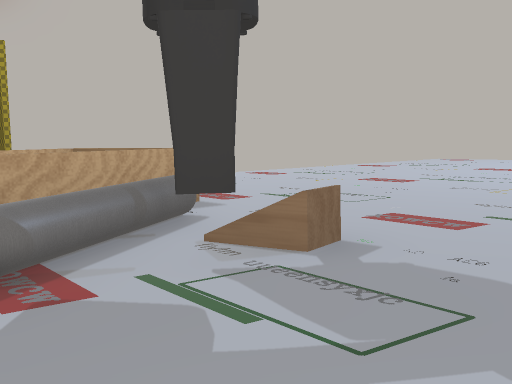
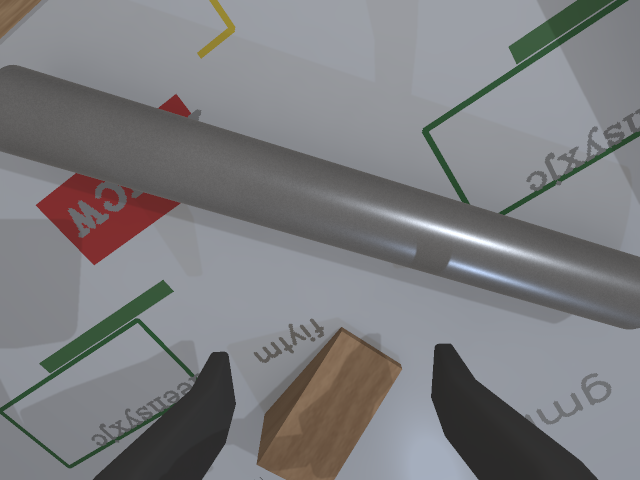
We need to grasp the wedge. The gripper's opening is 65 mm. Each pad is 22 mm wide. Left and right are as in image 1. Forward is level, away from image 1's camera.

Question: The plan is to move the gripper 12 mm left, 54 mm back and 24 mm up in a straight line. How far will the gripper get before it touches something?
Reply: All the way
